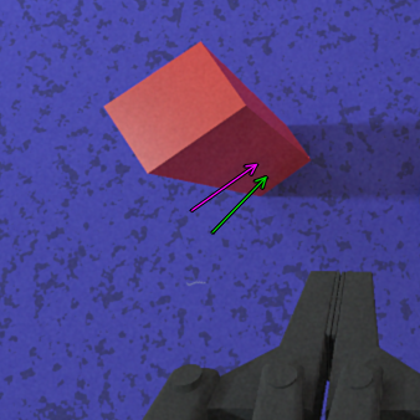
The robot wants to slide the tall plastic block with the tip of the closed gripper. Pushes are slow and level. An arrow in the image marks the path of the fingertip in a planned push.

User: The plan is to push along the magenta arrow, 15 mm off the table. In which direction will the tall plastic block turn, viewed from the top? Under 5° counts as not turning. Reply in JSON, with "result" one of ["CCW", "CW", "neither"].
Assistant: {"result": "neither"}
